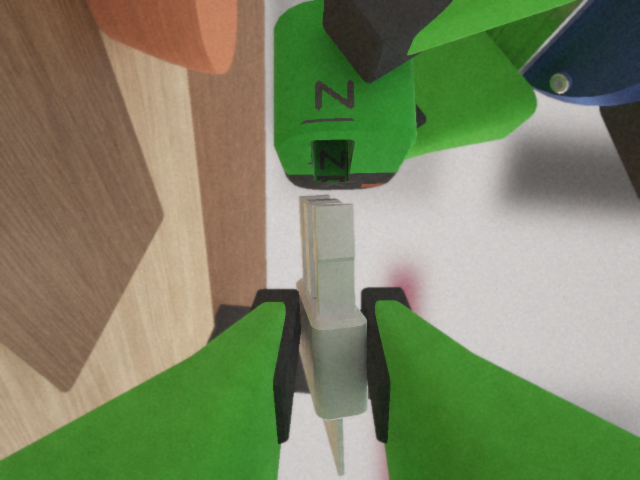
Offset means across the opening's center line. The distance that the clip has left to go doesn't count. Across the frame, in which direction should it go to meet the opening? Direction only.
right
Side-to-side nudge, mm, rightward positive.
2 mm
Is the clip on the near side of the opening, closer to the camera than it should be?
No
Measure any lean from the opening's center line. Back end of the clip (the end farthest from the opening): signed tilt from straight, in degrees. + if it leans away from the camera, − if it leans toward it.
19°
